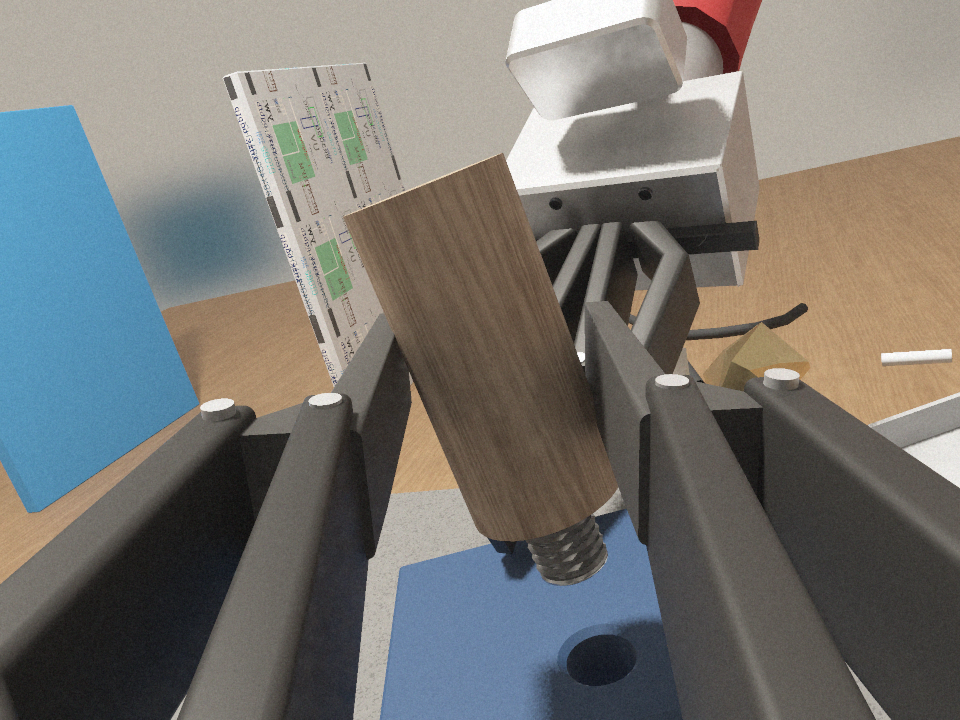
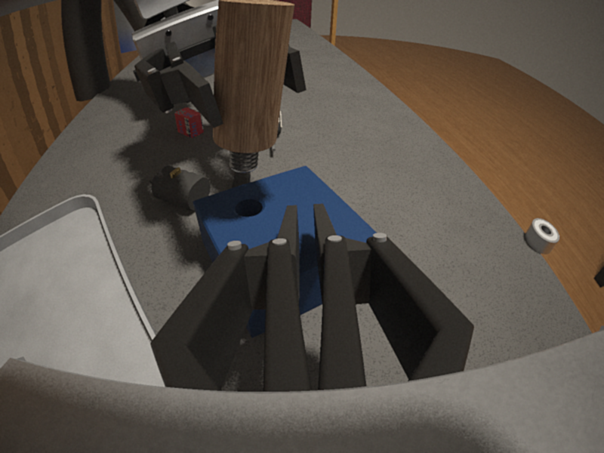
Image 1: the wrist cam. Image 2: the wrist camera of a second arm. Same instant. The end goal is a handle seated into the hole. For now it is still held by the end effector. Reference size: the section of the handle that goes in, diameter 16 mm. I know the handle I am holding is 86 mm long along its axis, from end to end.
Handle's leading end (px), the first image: (574, 564)
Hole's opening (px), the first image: (599, 653)
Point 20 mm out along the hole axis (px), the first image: (579, 581)
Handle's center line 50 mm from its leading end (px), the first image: (491, 356)
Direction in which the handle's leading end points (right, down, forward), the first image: [0.36, 0.90, 0.25]
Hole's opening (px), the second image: (248, 205)
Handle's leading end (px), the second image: (243, 165)
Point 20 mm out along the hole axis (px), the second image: (245, 177)
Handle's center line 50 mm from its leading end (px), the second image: (249, 76)
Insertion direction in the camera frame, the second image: [-0.03, 0.72, 0.69]
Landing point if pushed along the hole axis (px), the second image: (246, 202)
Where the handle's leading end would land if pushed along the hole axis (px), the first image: (601, 661)

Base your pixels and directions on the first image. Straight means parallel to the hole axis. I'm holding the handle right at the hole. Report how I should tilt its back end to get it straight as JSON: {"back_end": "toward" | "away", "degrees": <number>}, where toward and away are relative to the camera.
{"back_end": "toward", "degrees": 3}

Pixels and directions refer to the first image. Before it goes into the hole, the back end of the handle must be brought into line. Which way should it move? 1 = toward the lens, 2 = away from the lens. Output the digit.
1

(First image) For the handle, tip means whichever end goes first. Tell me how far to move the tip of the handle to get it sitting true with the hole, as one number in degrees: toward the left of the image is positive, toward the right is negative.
6°

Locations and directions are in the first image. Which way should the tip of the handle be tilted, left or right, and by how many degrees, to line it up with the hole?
Left, 6 degrees

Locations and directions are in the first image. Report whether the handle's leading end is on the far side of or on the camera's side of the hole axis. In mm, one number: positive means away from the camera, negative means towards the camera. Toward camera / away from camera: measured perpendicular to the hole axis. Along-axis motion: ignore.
-2.7

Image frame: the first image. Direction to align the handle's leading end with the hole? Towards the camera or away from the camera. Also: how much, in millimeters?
Away, 2.7 mm

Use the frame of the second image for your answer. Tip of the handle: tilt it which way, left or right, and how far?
6° to the right

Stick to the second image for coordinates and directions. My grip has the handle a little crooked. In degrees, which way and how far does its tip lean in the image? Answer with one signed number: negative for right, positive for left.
6°
